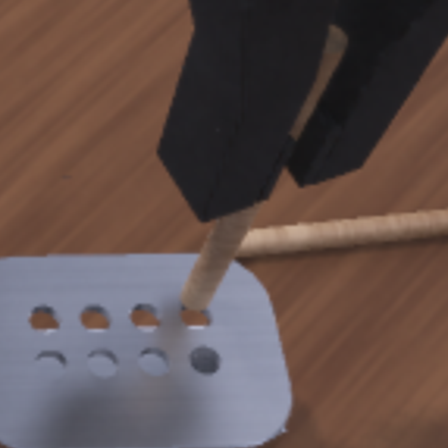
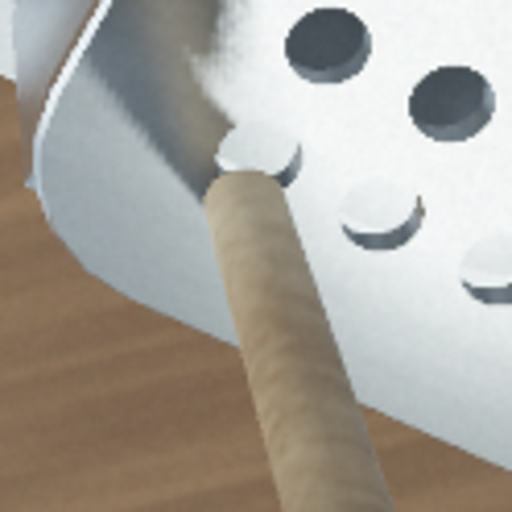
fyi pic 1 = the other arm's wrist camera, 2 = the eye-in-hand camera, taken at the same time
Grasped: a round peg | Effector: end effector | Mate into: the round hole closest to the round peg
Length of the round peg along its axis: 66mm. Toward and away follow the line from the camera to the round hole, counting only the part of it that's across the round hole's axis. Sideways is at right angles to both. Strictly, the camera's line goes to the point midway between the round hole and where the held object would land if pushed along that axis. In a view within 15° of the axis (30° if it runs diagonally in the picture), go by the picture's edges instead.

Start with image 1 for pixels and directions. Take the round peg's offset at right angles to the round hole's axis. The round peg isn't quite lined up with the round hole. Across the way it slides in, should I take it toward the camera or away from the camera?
toward

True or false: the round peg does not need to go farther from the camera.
True

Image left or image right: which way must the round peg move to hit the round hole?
Image right

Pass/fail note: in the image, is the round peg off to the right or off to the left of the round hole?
Off to the left
